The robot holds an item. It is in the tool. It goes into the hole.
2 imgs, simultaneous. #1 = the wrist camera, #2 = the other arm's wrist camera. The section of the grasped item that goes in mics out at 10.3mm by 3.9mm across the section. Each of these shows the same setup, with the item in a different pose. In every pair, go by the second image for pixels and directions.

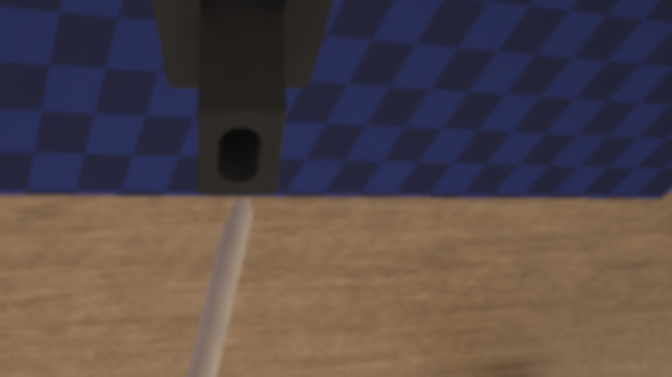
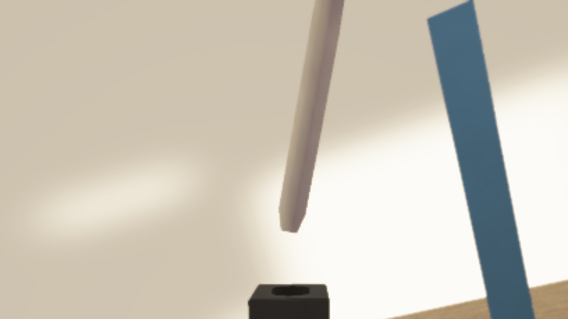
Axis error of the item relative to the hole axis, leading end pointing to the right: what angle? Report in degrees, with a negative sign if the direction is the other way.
-11

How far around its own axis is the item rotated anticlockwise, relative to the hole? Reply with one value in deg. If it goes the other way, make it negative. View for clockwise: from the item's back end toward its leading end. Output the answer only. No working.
-15

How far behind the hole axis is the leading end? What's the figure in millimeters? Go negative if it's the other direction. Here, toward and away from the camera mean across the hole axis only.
0.1

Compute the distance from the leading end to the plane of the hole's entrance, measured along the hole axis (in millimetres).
11.9 mm

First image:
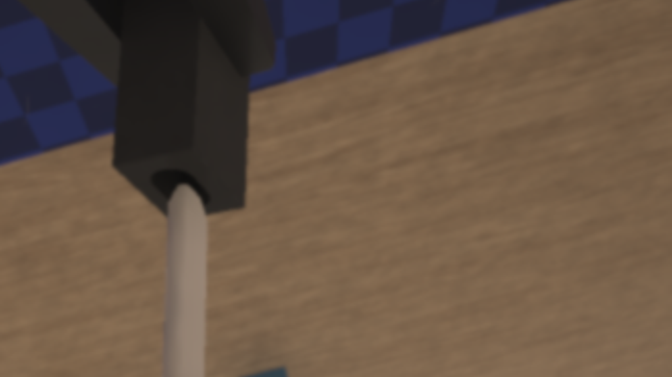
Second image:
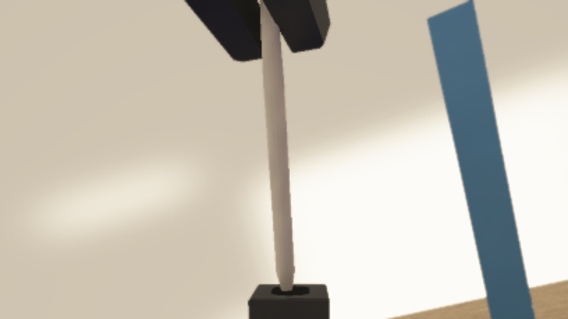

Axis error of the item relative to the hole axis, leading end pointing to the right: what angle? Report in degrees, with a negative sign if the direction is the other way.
3

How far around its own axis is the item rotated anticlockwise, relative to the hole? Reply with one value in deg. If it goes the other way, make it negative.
2

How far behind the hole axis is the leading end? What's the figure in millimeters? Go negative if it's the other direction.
1.4

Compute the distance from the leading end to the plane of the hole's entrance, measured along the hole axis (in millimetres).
0.3 mm

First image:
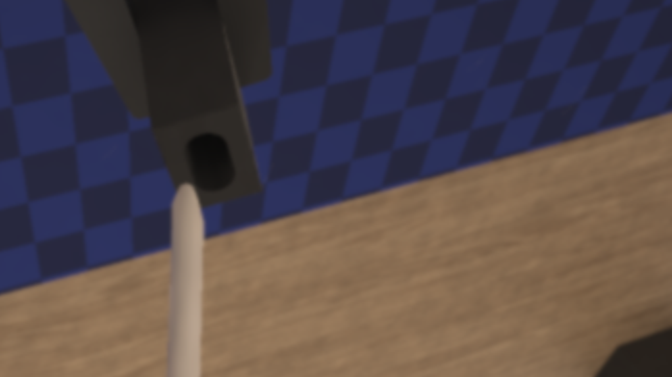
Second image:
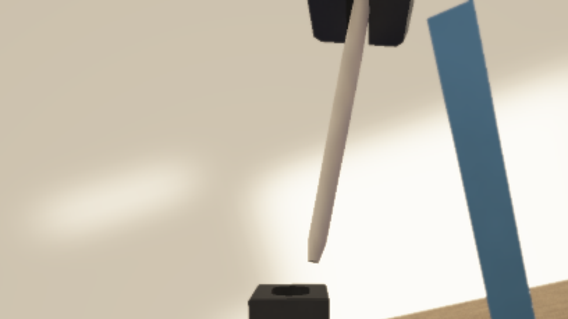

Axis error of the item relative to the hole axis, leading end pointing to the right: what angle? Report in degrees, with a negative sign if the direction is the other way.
-11

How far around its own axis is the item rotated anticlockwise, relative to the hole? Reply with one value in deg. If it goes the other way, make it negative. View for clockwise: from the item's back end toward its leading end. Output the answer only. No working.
-1

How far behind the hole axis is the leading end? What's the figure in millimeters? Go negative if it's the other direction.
-0.2

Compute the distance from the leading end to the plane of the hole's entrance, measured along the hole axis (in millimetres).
5.9 mm

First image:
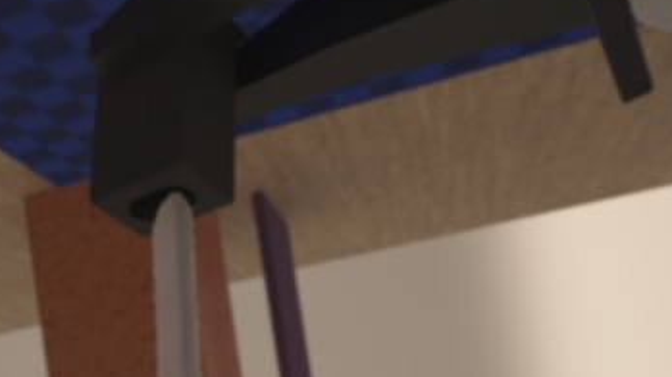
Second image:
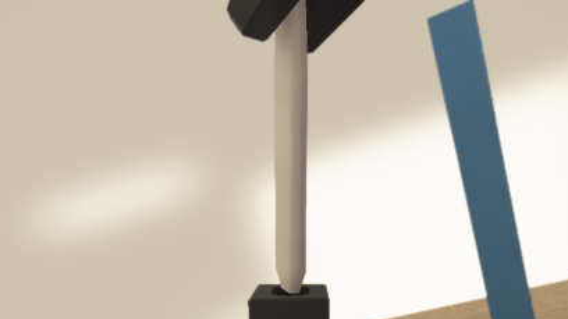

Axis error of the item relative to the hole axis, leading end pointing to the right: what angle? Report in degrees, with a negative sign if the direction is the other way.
0

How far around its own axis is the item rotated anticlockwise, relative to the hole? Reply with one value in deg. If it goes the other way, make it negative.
22

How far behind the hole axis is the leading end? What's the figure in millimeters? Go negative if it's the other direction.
-2.3

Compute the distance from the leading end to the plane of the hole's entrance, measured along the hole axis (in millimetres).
0.4 mm

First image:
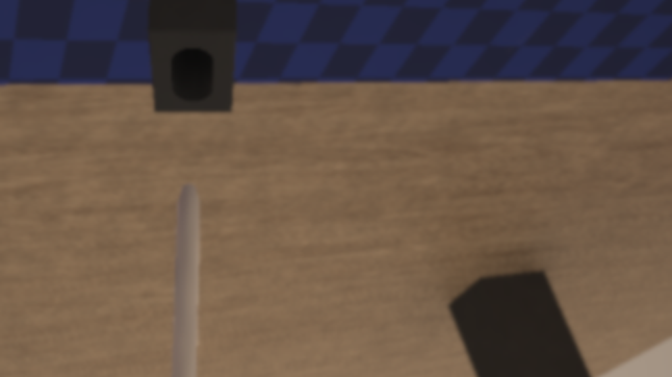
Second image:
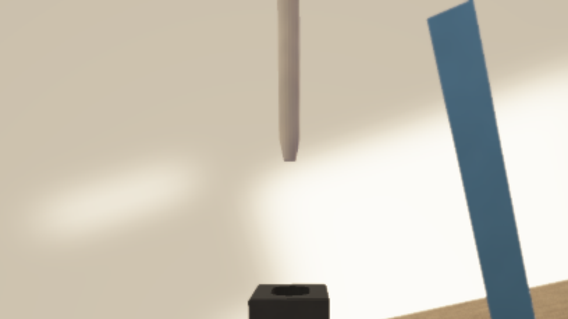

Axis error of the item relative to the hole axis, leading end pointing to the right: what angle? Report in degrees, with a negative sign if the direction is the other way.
0

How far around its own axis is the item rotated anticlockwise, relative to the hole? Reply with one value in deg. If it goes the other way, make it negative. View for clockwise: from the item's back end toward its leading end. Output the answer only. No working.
0

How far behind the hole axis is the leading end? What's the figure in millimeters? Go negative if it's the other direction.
0.0

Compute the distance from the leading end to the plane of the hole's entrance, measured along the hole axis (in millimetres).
25.6 mm

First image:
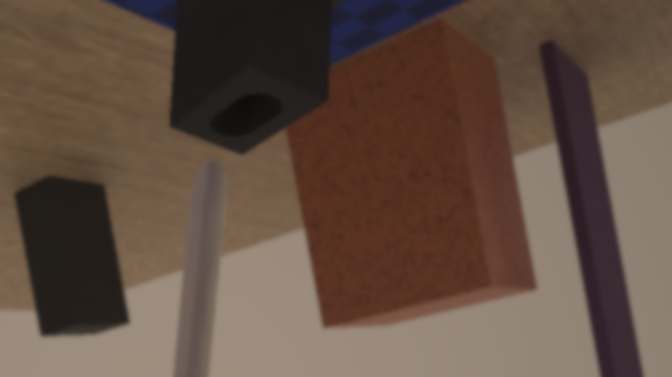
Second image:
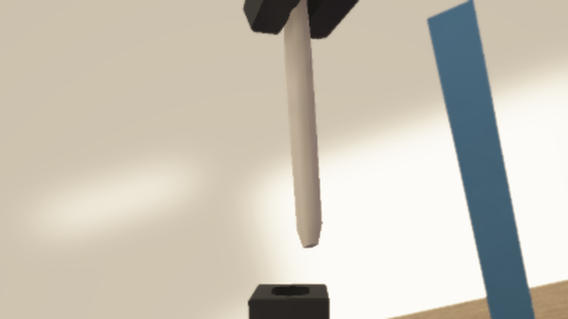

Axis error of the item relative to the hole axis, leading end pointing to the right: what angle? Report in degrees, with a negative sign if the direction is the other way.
4

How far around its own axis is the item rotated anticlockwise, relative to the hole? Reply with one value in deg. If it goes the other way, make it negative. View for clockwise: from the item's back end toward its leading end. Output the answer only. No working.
15

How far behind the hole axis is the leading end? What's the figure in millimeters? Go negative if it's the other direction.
3.0

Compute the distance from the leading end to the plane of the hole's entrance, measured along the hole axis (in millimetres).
8.8 mm
